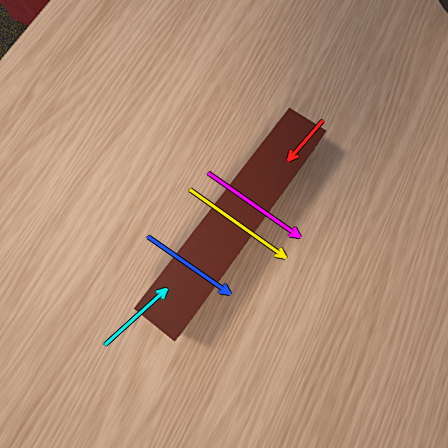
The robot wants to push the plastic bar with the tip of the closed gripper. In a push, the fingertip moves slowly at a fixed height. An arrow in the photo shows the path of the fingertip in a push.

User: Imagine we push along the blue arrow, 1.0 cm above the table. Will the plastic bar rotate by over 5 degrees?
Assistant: Yes

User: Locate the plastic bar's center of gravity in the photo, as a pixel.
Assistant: (236, 217)
